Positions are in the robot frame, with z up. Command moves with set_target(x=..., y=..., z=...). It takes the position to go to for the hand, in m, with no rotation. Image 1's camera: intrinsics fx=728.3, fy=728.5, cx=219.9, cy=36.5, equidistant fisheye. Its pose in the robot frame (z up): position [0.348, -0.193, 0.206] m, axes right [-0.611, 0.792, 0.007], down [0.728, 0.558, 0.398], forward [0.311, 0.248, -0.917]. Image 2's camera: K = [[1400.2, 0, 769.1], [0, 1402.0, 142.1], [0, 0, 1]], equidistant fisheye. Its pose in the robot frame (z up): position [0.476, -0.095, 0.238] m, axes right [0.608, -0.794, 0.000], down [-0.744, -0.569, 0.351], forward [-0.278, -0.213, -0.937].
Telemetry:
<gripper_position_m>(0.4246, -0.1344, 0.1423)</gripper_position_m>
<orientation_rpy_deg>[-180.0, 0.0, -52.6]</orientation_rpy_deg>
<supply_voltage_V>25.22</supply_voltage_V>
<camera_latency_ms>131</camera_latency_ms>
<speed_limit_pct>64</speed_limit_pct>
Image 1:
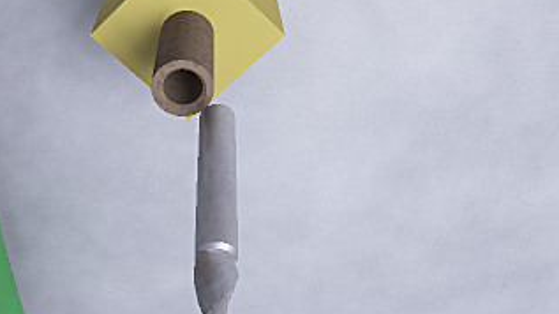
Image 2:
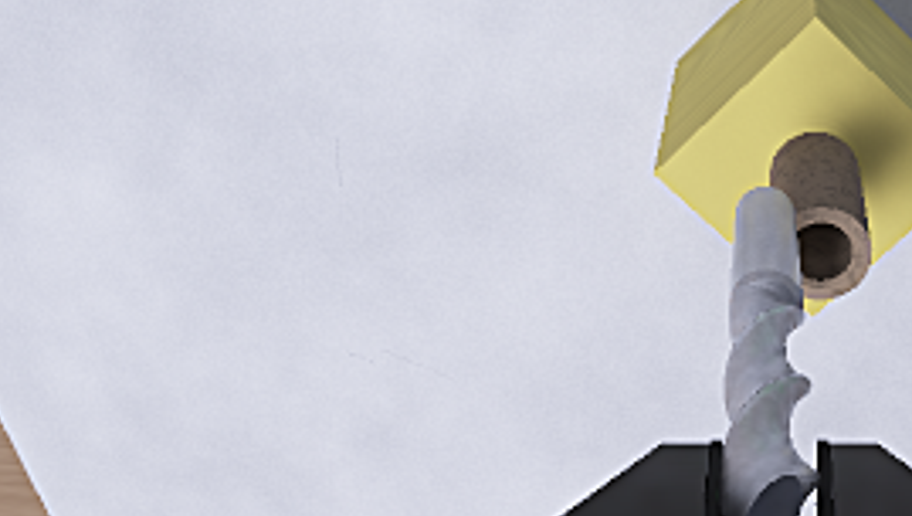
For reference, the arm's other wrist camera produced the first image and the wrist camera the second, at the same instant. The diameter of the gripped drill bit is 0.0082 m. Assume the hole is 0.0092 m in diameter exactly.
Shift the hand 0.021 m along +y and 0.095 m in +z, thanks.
set_target(x=0.4246, y=-0.1134, z=0.2373)
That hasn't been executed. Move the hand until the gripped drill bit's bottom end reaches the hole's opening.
set_target(x=0.4242, y=-0.1446, z=0.1416)
